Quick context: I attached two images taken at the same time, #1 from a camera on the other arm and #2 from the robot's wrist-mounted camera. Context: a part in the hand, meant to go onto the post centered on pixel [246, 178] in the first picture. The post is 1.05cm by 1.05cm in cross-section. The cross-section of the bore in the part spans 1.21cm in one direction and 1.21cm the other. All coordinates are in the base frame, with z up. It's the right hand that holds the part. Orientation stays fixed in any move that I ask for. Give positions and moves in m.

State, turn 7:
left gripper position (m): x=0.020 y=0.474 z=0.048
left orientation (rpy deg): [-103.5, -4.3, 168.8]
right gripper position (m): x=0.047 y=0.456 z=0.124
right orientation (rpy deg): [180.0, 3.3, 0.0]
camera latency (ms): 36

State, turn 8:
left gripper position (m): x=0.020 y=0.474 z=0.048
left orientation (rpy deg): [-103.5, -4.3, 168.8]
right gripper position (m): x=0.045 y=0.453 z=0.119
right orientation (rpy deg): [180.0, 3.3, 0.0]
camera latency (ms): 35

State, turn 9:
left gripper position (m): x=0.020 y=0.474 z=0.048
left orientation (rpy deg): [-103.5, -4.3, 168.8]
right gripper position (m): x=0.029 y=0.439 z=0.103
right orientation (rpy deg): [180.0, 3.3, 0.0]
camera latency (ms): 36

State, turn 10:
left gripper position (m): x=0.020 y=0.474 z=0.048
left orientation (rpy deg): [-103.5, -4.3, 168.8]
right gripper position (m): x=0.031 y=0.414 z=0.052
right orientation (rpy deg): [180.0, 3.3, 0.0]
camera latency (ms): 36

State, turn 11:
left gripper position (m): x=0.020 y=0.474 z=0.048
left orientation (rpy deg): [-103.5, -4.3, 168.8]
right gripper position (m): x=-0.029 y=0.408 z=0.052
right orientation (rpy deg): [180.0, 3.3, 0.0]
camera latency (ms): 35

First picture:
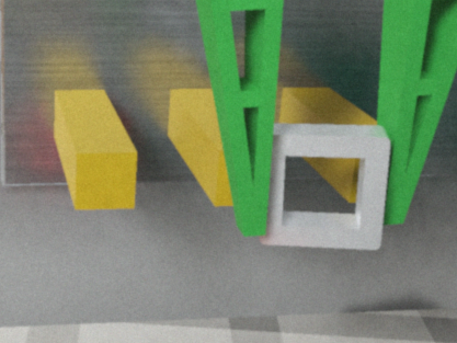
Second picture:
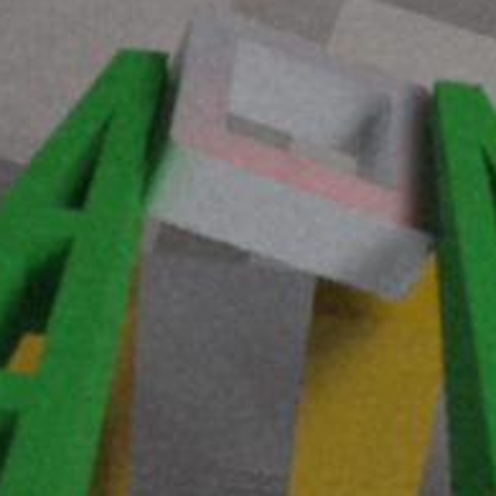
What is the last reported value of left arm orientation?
[-103.5, -4.3, 168.8]
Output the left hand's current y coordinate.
0.474
